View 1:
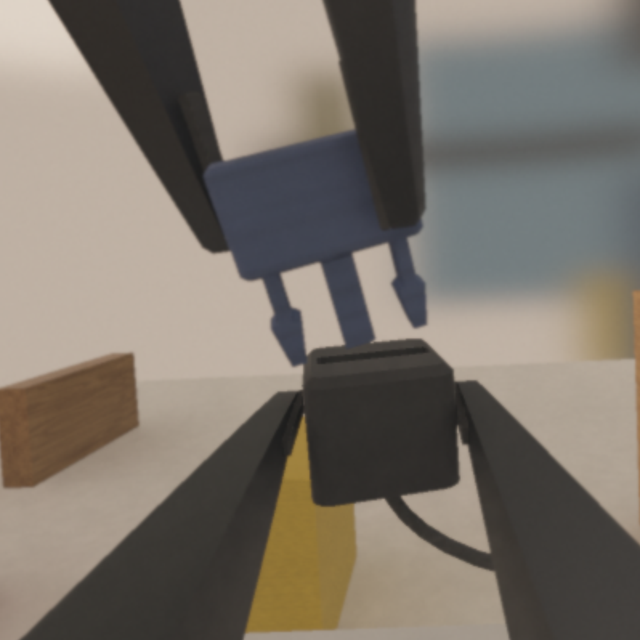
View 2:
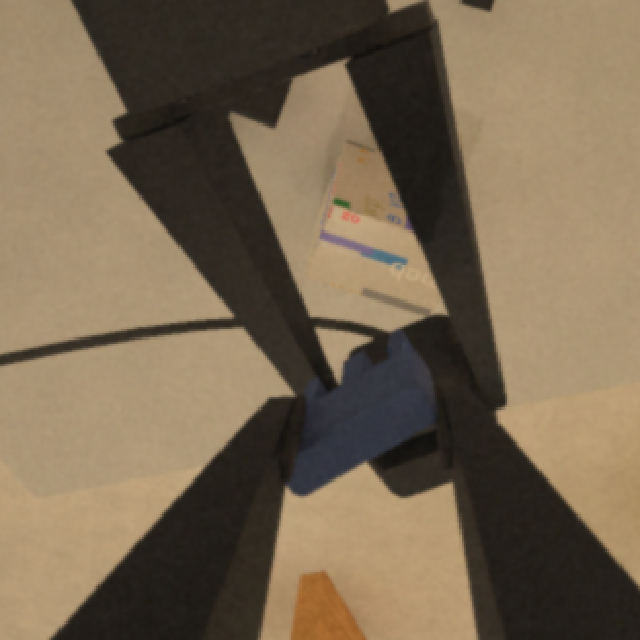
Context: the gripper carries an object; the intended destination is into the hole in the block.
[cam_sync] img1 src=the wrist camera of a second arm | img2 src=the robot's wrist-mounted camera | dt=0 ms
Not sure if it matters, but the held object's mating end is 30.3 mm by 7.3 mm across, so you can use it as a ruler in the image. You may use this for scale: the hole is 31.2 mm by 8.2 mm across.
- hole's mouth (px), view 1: (373, 355)
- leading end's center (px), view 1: (358, 338)
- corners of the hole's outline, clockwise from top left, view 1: (316, 357), (425, 346), (431, 352), (316, 364)
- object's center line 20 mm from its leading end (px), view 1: (331, 244)
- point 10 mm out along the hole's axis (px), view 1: (370, 319)
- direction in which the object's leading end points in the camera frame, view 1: [0.20, 0.91, 0.37]
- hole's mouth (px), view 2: (421, 446)
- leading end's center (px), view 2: (360, 366)
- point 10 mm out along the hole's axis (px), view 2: (420, 472)
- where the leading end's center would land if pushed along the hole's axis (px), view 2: (365, 332)
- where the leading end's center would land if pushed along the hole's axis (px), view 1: (363, 405)

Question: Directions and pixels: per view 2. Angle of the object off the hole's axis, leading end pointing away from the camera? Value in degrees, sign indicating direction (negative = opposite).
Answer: 17

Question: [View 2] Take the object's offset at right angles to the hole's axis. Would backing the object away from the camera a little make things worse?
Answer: No

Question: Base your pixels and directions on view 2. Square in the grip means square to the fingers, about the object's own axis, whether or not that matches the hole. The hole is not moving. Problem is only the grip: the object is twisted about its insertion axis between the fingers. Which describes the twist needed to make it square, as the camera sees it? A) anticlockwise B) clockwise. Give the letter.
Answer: B

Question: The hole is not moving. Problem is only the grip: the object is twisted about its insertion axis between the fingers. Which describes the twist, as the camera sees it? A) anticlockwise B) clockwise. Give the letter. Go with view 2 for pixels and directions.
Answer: A

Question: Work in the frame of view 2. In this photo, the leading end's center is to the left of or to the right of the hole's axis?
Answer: left

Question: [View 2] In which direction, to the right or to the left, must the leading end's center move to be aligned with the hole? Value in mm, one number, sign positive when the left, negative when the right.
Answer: -17.7

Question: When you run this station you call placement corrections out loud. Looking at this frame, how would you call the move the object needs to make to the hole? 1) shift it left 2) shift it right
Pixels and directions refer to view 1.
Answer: 2

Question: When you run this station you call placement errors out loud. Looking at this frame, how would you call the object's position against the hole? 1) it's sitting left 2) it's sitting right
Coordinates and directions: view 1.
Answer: 1

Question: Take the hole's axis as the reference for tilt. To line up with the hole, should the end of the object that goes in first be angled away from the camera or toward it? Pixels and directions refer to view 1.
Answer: toward

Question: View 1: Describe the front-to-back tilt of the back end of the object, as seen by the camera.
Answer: Leaning toward the camera
